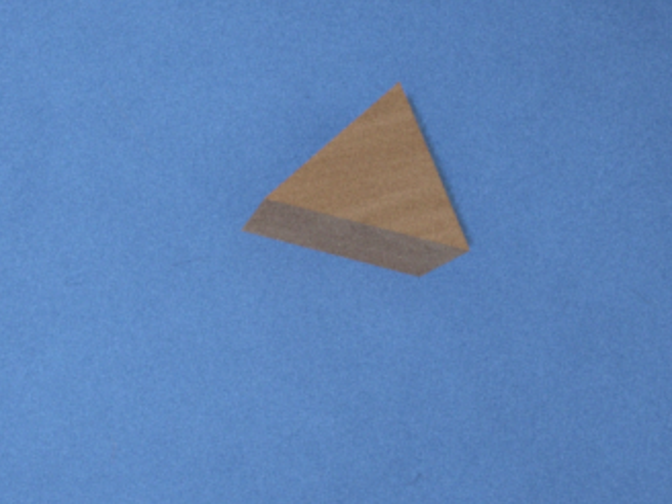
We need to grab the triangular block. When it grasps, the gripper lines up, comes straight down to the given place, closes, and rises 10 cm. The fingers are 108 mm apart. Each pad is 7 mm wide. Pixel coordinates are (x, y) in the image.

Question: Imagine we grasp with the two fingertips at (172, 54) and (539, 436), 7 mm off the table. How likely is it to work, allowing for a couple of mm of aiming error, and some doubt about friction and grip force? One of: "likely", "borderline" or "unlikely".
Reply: borderline
